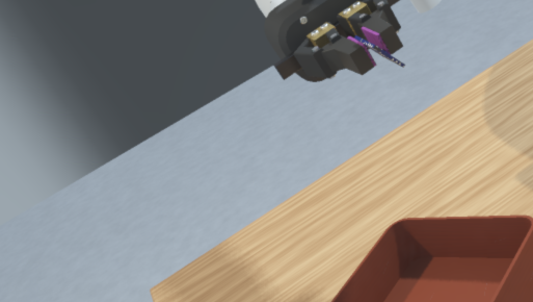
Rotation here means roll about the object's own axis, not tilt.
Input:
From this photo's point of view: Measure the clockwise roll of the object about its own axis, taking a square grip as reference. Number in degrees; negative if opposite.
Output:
-25.8
